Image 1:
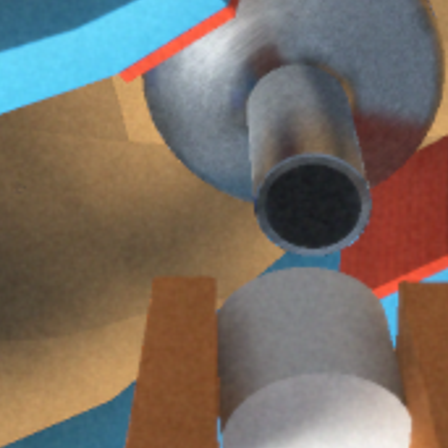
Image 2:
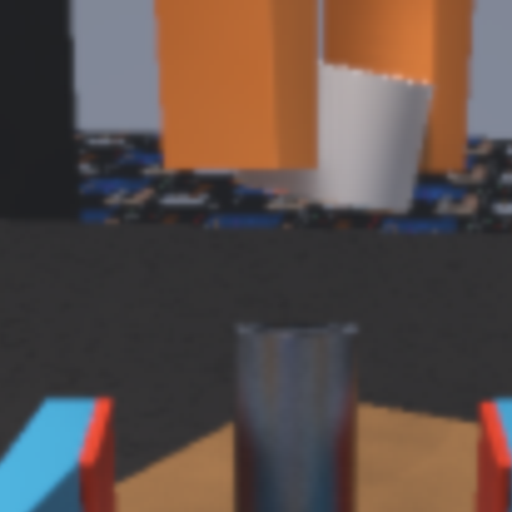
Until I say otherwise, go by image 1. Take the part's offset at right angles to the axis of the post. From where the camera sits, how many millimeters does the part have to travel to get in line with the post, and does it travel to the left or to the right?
3 mm, to the right
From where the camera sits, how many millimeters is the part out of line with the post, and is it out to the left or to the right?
3 mm, to the left
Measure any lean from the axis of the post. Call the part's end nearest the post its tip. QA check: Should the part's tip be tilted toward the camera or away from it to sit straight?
The tip should be tilted 11° away from the camera.
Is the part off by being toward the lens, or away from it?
Away from the lens, 5 mm.
